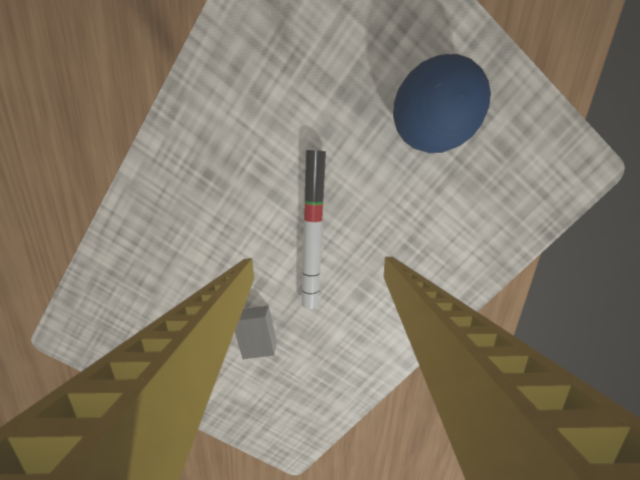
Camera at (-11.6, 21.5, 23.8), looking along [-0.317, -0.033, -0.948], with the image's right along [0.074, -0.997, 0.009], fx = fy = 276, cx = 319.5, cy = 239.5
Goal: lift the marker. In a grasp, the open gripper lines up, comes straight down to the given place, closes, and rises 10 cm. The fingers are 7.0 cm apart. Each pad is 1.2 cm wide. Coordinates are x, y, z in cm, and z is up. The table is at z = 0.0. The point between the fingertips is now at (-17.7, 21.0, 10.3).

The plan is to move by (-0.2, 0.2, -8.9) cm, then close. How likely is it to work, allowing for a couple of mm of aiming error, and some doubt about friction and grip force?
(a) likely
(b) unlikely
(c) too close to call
b
